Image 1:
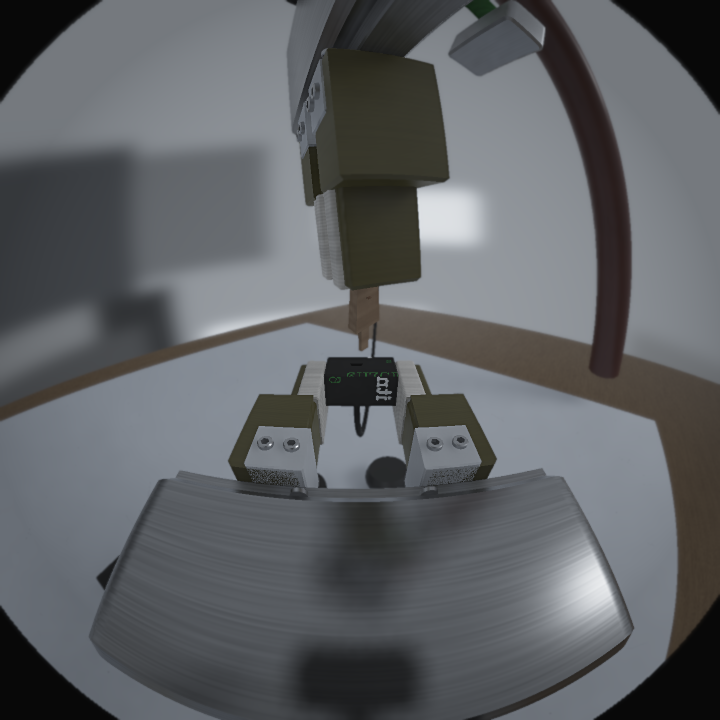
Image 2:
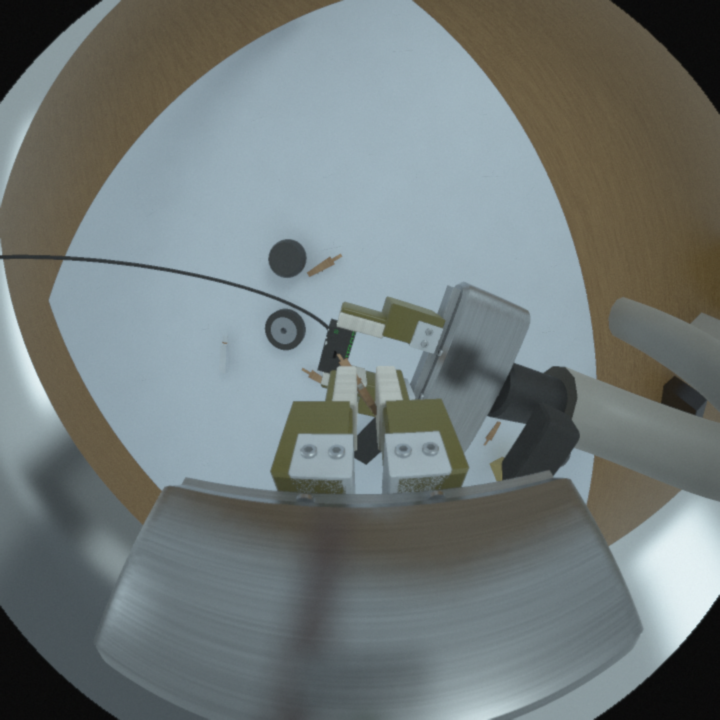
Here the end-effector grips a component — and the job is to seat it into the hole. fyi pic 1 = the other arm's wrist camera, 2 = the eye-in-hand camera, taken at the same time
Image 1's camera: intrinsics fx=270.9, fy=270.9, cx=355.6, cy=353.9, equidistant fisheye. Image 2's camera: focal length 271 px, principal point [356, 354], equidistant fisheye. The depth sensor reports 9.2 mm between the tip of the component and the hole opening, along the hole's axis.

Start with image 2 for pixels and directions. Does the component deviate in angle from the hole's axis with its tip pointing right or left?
left

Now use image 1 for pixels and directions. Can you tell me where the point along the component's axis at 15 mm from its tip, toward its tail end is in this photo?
[364, 321]

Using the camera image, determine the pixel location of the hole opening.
[356, 364]

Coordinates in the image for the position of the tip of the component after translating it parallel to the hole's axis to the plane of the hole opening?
[363, 367]

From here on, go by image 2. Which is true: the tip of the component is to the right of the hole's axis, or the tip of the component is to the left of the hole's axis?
right

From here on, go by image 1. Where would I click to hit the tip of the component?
[363, 348]

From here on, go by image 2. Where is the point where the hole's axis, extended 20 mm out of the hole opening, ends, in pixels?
[332, 368]

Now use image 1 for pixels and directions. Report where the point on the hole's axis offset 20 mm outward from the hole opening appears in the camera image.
[356, 321]

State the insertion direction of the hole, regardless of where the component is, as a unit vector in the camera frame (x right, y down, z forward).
[0.00, 0.89, 0.45]

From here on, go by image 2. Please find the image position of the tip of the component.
[339, 357]

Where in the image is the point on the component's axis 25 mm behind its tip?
[354, 379]

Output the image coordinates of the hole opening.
[334, 354]

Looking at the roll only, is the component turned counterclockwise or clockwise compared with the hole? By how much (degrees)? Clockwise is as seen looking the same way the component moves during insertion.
Can't tell exactly from this view: somewhere between 24.0° counterclockwise and 54.0° counterclockwise. I'd look again from closer, or from another side.

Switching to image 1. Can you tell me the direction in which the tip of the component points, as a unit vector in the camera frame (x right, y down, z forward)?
[0.02, 0.68, 0.74]

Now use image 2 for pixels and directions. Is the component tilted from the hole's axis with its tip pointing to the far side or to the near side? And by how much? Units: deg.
3.6° to the near side

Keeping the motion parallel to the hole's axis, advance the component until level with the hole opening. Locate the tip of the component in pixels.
[340, 351]

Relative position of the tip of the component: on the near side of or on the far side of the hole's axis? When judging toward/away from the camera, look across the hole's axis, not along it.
near side

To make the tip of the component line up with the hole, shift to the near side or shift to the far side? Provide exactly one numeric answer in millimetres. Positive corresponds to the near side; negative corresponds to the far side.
-2.7

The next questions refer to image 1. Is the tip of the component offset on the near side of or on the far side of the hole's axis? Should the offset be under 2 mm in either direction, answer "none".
near side

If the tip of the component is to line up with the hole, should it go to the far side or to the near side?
far side
